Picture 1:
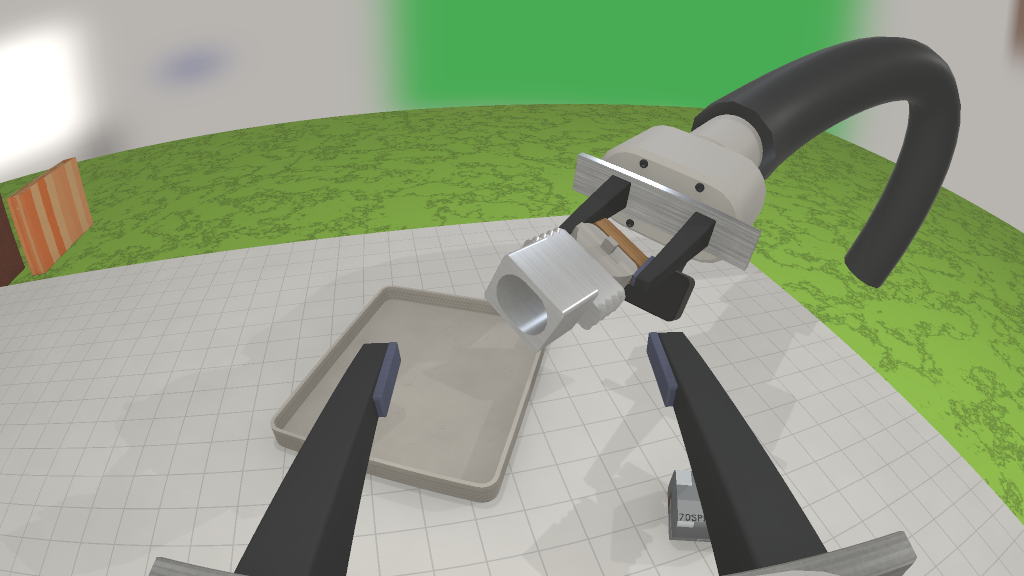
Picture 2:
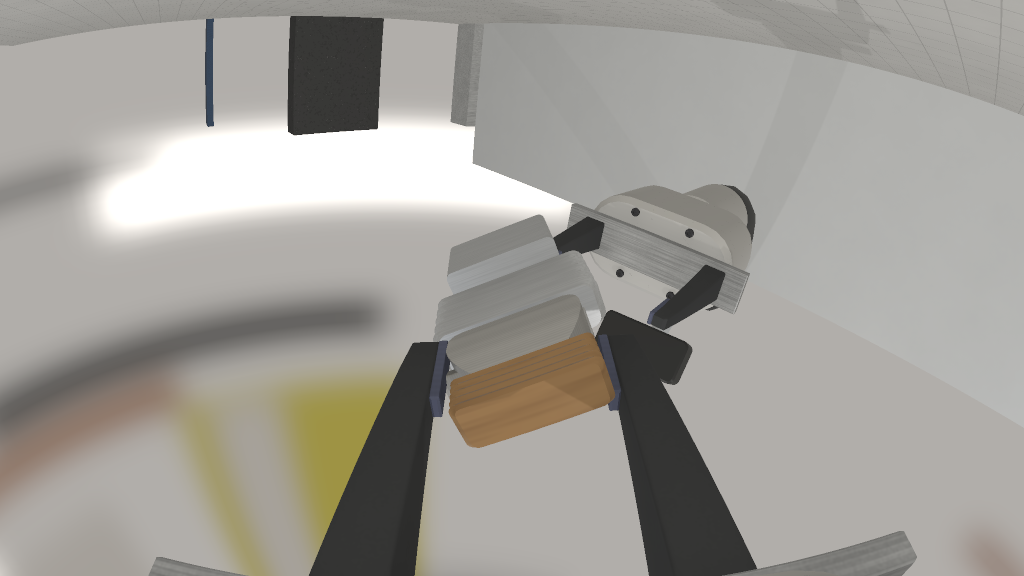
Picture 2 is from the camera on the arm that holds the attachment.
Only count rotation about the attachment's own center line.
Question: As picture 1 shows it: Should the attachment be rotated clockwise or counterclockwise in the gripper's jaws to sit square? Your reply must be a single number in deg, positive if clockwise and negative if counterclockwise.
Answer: -18
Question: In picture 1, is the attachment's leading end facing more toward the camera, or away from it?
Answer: toward
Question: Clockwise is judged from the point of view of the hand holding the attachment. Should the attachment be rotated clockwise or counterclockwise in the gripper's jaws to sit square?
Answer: clockwise
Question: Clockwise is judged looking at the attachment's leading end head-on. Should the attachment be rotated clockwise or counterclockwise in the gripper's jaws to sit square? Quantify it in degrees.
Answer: 18° counterclockwise
